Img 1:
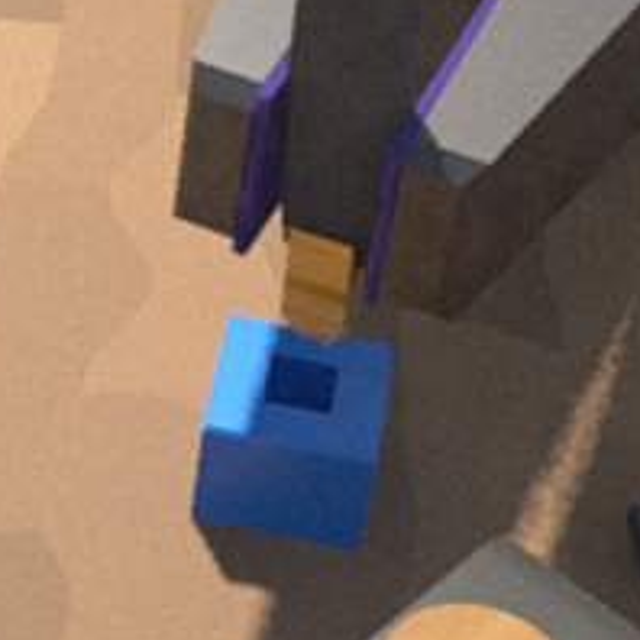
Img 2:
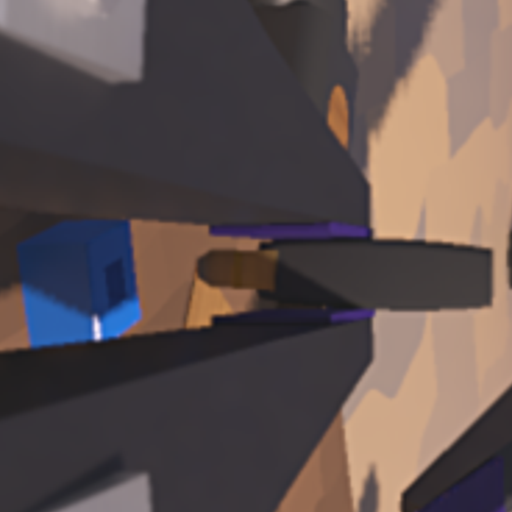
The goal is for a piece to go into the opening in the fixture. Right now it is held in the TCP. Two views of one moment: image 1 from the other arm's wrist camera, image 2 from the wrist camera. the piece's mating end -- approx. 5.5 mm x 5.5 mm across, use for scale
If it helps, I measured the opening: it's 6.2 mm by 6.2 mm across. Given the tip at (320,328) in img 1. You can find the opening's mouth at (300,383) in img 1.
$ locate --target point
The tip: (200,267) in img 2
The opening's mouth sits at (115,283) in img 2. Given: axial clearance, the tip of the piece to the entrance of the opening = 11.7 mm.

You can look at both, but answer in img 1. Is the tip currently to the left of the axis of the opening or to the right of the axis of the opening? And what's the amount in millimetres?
0.8 mm right
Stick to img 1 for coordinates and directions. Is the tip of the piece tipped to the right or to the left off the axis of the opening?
Right
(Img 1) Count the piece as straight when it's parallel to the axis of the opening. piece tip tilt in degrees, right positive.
2
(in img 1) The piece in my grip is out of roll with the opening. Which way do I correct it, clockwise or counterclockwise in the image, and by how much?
Counterclockwise, by 14°.
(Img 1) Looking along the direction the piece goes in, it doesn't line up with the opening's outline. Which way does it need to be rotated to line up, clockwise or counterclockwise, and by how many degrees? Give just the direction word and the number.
counterclockwise 14
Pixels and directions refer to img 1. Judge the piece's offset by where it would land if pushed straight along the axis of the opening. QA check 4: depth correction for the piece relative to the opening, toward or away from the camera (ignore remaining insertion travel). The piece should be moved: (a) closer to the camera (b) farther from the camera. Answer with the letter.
b
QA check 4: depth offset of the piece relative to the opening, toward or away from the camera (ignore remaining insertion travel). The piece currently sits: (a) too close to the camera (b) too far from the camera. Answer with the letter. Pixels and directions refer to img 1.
a
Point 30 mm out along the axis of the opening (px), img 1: (346,122)
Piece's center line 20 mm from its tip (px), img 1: (342,144)
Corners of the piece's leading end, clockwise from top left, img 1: (310,313), (341,324), (329,344), (298,333)
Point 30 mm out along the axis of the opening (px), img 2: (311,281)
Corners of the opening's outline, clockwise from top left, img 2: (104,267), (122,256), (126,298), (109,310)
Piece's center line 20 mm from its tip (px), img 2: (332,272)
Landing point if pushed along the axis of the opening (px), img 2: (129,268)
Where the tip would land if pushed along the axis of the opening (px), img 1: (302,425)
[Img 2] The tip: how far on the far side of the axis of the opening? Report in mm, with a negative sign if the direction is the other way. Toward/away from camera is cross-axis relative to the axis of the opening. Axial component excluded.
4.7
